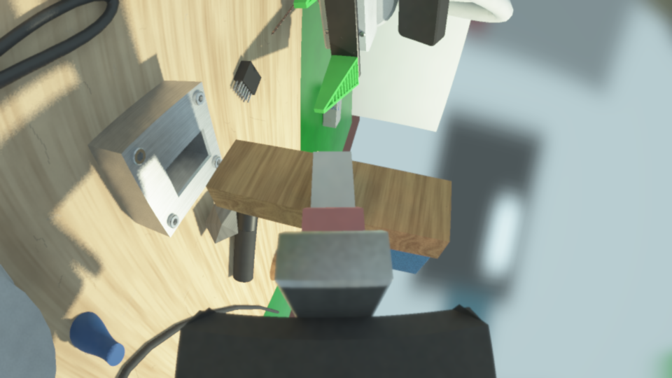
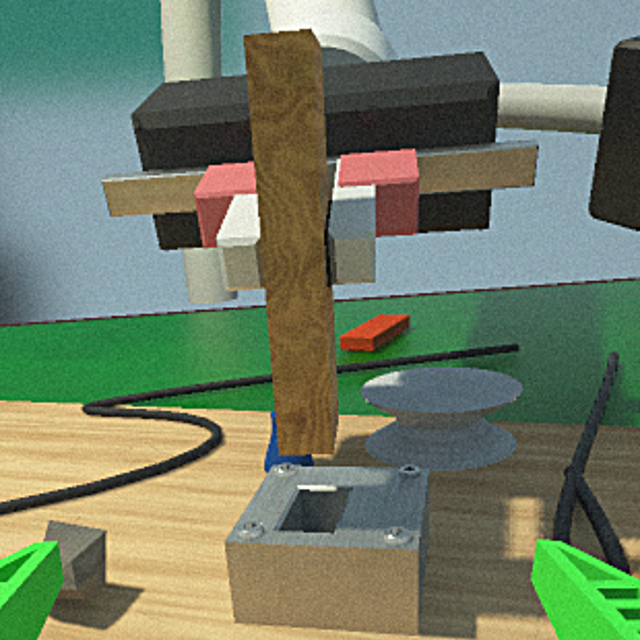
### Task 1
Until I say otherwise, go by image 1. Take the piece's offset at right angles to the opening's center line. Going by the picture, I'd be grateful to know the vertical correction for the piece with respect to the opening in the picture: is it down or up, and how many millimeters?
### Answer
Up, 0.9 mm

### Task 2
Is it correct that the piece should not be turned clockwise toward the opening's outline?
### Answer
No

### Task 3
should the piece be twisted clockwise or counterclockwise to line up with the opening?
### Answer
clockwise

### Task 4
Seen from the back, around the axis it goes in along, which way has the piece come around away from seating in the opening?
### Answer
Counterclockwise
